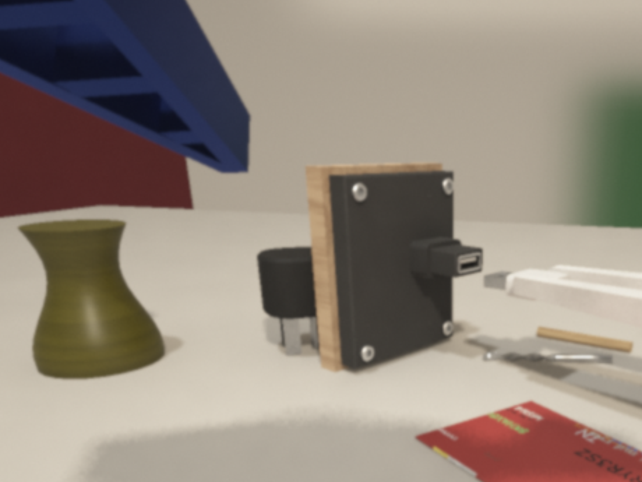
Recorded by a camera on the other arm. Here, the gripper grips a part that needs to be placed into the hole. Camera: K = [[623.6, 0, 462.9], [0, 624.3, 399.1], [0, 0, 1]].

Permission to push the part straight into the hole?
Not yet. Tilt the part's back end 2° toward the bottom of the picture, pivoting on its tip. Move the part 4.6 mm toward the top of the picture and 2.2 mm nearer to the camera. Then push it straight in.
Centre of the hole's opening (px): [469, 262]
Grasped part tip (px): [492, 279]
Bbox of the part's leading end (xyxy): [483, 270, 501, 287]
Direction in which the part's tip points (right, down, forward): [-0.78, -0.22, 0.58]
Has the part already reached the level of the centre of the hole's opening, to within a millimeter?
No
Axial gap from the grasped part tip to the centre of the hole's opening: 10.7 mm
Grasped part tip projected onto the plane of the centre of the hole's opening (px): [471, 275]
